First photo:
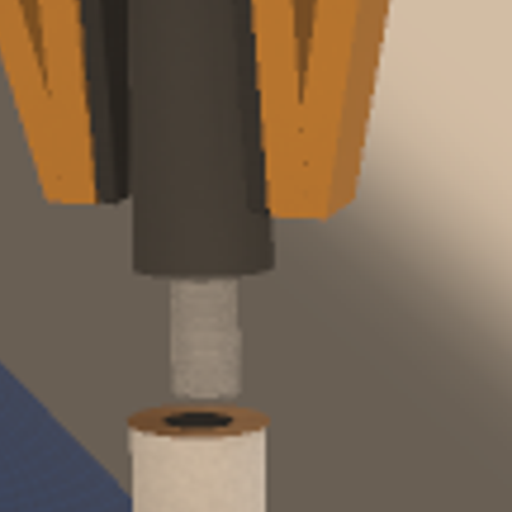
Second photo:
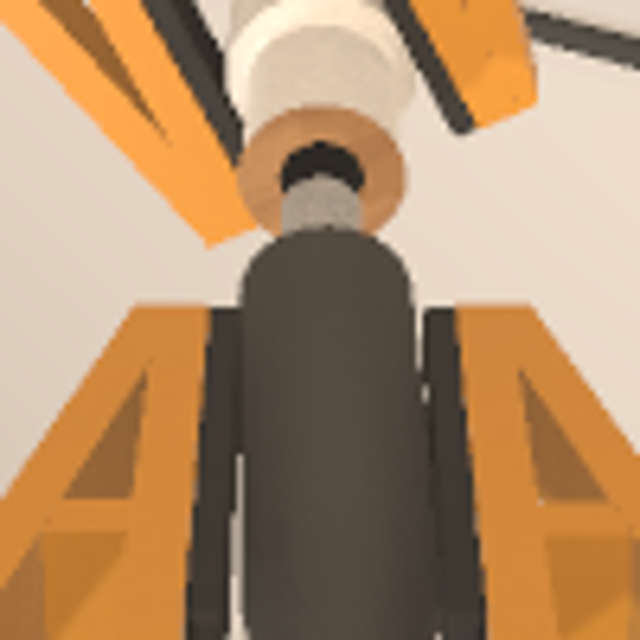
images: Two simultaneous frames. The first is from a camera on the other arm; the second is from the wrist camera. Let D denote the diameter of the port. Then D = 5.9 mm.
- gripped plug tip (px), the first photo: (206, 401)
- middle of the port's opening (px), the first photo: (198, 421)
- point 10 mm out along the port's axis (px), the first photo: (197, 301)
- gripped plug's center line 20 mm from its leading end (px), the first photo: (201, 159)
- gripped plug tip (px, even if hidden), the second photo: (320, 203)
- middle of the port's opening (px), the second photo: (321, 177)
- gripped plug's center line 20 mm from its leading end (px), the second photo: (330, 382)
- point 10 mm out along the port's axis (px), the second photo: (322, 257)
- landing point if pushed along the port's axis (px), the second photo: (320, 192)
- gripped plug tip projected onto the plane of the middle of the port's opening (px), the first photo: (206, 418)
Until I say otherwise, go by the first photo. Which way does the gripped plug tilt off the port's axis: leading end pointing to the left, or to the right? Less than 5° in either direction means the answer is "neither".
neither
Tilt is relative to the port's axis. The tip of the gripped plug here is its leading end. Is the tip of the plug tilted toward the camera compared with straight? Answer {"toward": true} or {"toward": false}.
{"toward": true}
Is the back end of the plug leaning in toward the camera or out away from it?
away
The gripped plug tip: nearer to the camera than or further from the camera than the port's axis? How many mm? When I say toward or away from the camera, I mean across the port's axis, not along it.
1.0 mm further
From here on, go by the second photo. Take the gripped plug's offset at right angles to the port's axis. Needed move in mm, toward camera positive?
1.2 mm
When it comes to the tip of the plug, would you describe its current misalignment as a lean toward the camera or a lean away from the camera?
Toward
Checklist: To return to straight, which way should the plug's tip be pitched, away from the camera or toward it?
The tip should be pitched 2° away from the camera.
